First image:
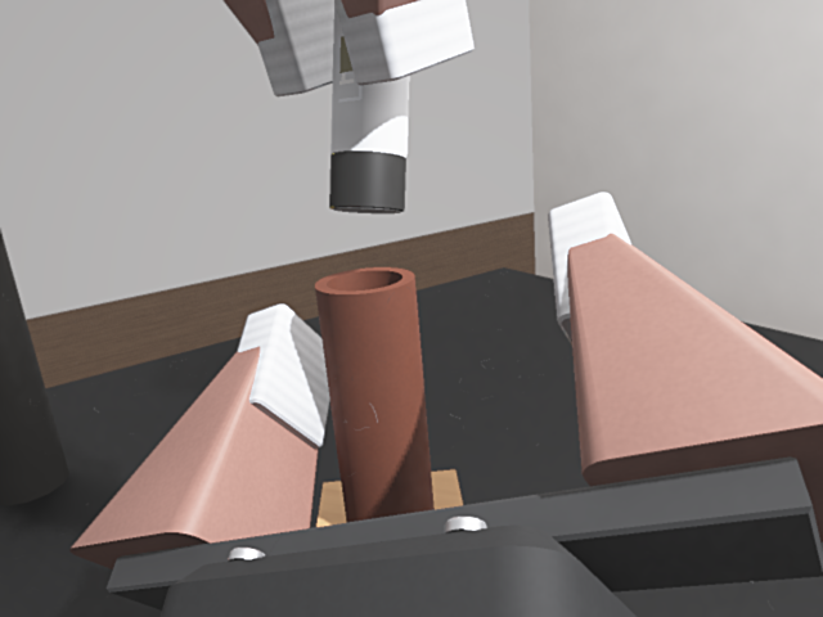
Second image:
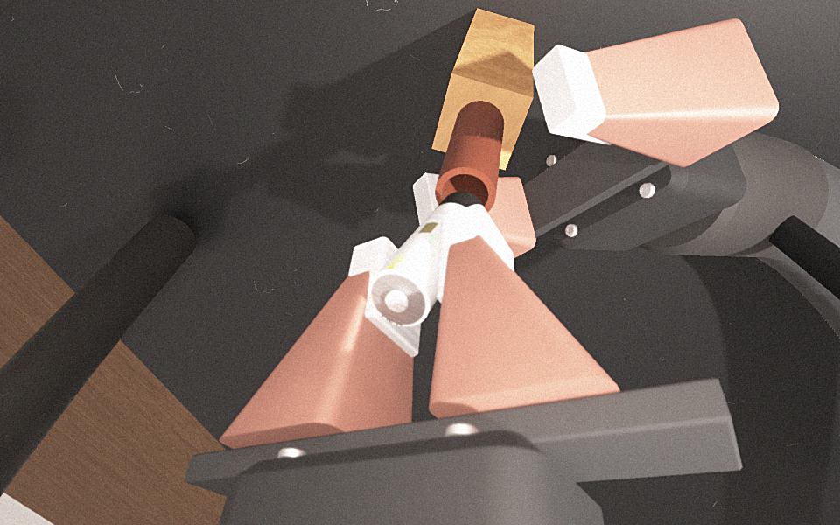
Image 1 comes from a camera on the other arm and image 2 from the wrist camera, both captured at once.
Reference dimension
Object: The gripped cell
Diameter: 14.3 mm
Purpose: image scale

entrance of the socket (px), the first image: [364, 280]
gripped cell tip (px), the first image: [366, 211]
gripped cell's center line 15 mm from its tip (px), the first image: [369, 130]
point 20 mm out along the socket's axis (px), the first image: [353, 177]
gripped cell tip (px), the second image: [463, 213]
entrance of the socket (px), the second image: [465, 194]
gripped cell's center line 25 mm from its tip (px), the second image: [435, 249]
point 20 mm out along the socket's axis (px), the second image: [457, 230]
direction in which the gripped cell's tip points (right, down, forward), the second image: [0.35, -0.45, 0.82]
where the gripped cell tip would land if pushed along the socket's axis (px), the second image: [467, 190]
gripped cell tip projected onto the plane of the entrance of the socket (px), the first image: [374, 279]
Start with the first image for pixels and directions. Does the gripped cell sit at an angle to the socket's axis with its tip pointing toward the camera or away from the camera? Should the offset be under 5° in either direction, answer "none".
toward
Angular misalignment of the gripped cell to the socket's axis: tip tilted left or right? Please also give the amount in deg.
left, 7.9°
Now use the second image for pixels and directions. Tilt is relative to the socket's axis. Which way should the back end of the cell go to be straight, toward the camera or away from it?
Away from the camera, by 8.8°.
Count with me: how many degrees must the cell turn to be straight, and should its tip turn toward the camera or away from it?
8.8 degrees, toward the camera.
